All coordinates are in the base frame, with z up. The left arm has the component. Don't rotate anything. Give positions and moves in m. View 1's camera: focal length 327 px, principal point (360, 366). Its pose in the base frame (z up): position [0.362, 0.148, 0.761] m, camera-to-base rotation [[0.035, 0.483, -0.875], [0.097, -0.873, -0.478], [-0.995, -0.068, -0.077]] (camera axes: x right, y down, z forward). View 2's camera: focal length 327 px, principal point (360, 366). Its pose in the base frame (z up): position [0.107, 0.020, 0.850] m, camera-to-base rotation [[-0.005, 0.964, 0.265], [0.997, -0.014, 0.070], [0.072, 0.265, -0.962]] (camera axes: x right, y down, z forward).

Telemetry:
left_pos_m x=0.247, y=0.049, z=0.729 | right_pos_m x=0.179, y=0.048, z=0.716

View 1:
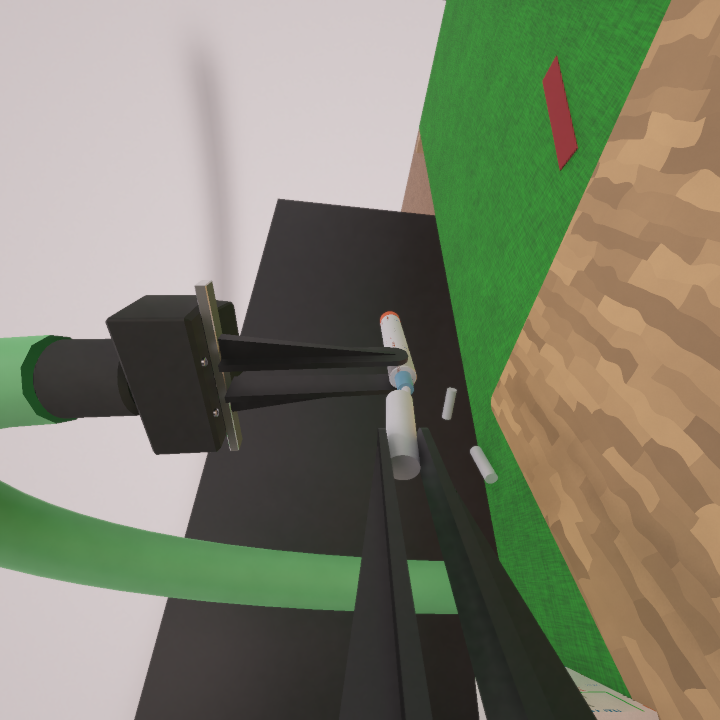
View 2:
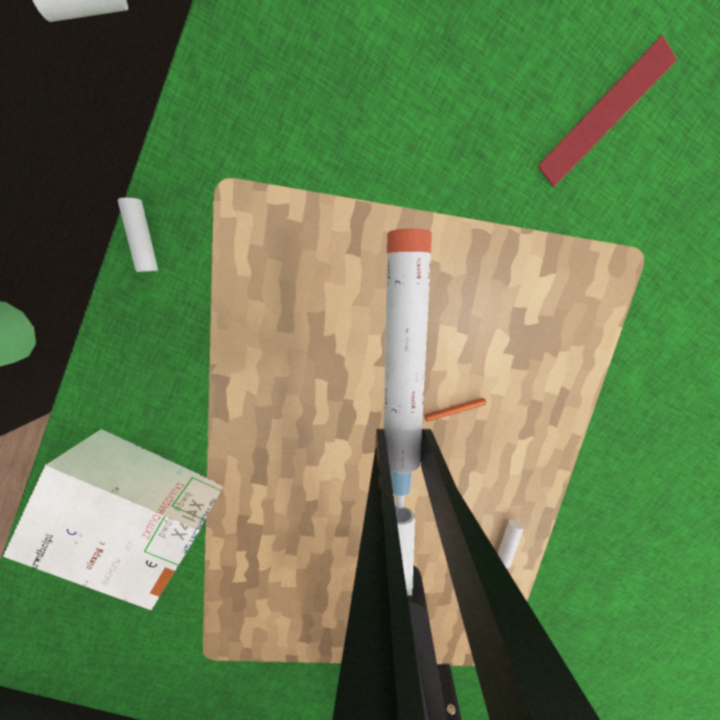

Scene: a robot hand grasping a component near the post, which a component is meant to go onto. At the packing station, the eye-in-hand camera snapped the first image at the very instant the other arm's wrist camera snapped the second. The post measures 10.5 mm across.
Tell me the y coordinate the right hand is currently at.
0.048
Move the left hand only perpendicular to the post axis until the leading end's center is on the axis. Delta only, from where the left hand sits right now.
x=0.000, y=0.001, z=-0.005
